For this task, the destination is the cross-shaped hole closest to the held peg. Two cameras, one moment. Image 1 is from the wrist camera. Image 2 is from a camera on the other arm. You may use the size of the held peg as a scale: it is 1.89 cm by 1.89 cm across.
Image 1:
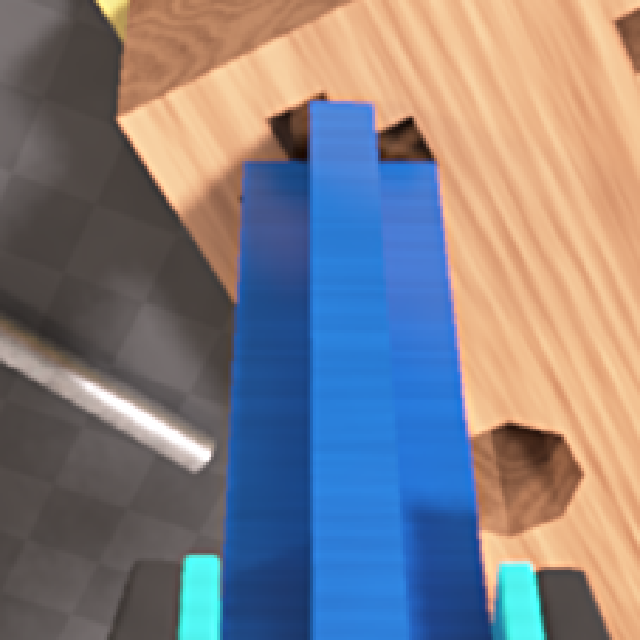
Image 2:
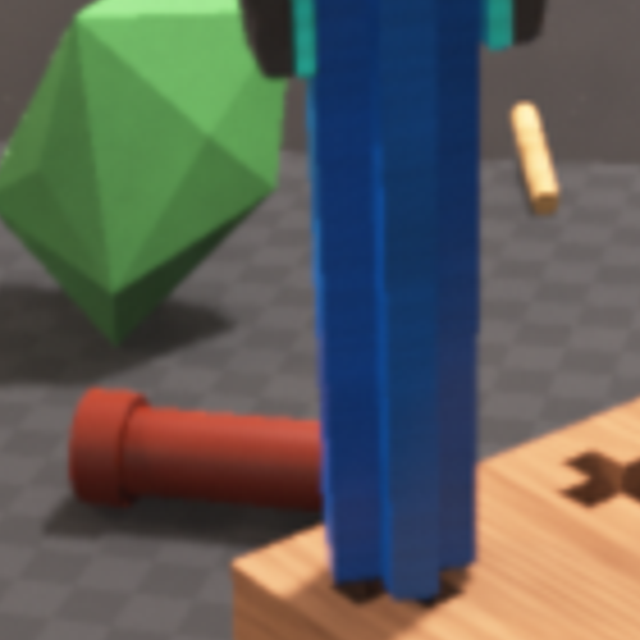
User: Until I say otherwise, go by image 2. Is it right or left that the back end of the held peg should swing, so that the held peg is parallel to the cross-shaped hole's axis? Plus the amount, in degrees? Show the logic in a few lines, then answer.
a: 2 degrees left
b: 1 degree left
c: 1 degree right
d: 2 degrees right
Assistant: Tip at (401, 569)
50 mm back along its center line: (394, 203)
If it were straight, that would be at (409, 203)
The difference has a component of 15.4 px left
At about 8.59 px/mm, that's 15.4 / 8.59 = 1.8 mm
Its back end leans asin(1.8 / 50) = 2° that way, so its tip points right
Answer: d
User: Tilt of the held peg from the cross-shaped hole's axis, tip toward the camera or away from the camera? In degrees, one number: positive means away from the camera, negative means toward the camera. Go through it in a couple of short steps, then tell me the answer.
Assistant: If it were straight, the held peg would be seen about 59° from end-on
It's seen about 60° from end-on
Its back end leans 60 - 59 = 1° away from the camera, so its tip points toward the camera
Answer: -1
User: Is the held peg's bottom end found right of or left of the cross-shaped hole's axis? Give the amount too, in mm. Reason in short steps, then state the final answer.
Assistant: Tip at (401, 569), cross-shaped hole at (400, 572)
Gap along the axis ≈ 0.5 mm
Pushed straight in, it lands at (400, 572)
Its miss has a component of 0.3 px right
Scale that way ≈ 7.6 px/mm
Offset = 0.3 / 7.6 = 0.0 mm
Answer: 0.0 mm
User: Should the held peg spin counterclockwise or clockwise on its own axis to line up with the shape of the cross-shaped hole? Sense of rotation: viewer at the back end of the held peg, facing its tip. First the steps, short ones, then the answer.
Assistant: Across its tip, its midline runs from (338, 577) to (463, 560)
Matched to the cross-shaped hole, that would run from (351, 591) to (449, 547)
So it's rolled about 28° clockwise
Answer: counterclockwise
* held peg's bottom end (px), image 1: (339, 183)
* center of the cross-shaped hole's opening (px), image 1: (338, 181)
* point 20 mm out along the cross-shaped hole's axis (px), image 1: (348, 291)
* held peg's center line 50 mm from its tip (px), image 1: (348, 493)
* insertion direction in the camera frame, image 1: [0.00, -0.62, 0.79]
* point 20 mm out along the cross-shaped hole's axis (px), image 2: (403, 437)
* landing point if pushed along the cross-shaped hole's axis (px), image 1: (338, 181)
